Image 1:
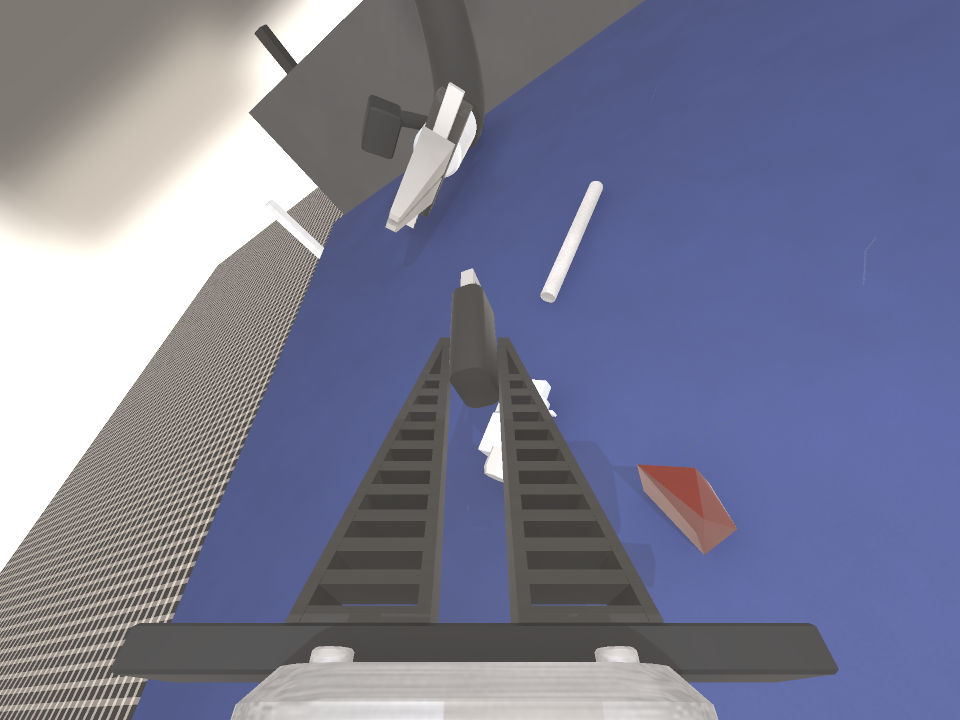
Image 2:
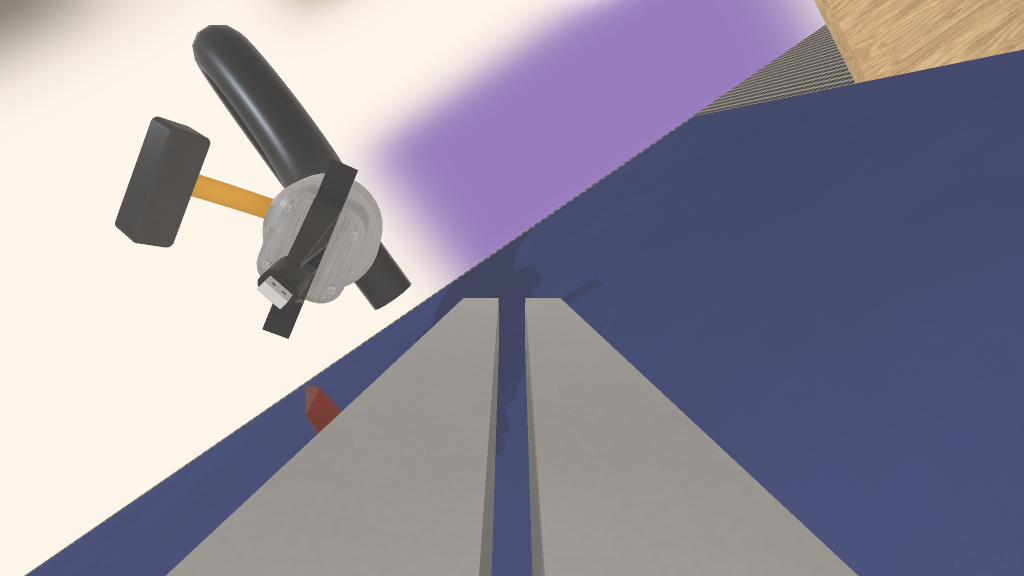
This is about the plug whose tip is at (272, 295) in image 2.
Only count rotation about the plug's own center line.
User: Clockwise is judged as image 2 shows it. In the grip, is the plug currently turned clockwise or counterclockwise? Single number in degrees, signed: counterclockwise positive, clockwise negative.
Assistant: -21.1
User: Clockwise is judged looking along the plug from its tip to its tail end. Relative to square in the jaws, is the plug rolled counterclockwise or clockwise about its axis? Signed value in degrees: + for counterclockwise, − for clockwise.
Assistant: -21.1
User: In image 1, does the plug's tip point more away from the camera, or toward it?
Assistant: Away
